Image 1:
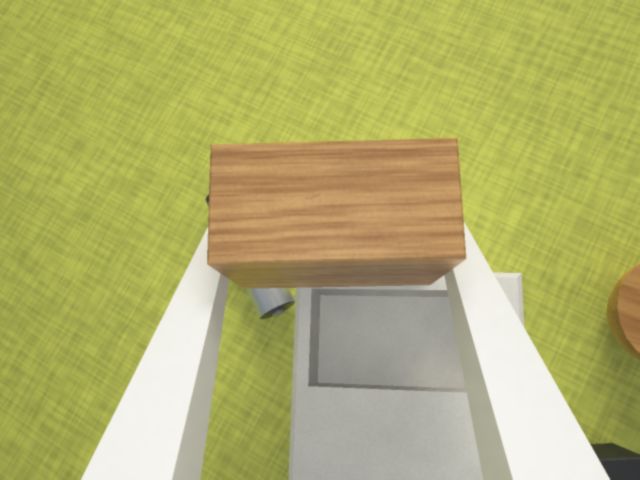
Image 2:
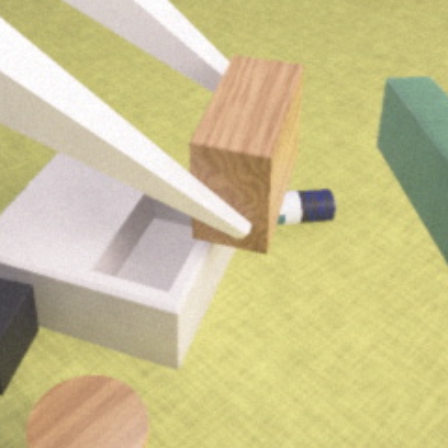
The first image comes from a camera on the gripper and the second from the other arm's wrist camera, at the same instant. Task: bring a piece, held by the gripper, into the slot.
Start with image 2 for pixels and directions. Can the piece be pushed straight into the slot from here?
No. Swing the piece's upper end 6.0° away from the camera, pivoting on its lower end. Twist it 2.6° clockwise, as seen from its upper end. Shift the piece 33 mm left and 11 mm toward the camera. Then guide it straight in.
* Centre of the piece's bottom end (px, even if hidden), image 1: [335, 242]
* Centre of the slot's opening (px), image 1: [403, 338]
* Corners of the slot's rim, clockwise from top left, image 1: [311, 288], [501, 290], [505, 394], [308, 386]
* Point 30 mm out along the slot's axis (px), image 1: [405, 335]
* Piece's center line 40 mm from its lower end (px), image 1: [334, 205]
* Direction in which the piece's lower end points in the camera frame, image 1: [0.03, 0.21, 0.98]
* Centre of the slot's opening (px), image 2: [160, 230]
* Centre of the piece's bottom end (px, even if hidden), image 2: [247, 195]
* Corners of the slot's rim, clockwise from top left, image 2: [153, 180], [221, 196], [169, 292], [90, 270]
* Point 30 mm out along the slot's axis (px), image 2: [159, 165]
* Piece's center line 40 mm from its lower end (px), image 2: [250, 111]
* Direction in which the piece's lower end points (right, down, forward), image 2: [0.04, 0.81, 0.59]
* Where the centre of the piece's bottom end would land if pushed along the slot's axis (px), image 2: [246, 215]
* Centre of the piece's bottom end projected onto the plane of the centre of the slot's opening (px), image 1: [338, 248]
